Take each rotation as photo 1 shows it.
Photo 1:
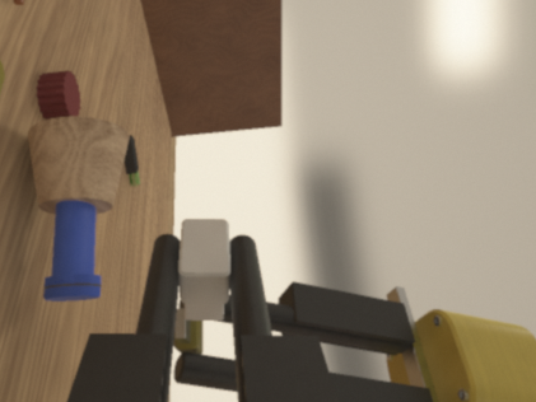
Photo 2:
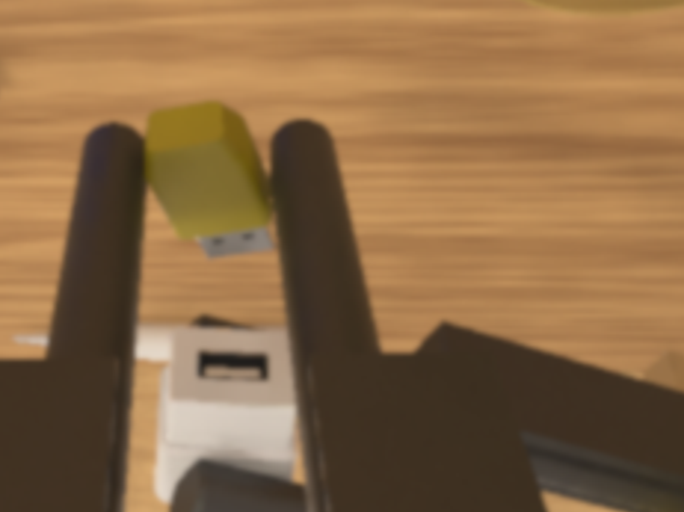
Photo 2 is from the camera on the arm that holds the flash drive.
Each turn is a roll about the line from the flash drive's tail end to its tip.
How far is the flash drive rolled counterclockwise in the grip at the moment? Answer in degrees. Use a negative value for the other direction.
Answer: -0.7
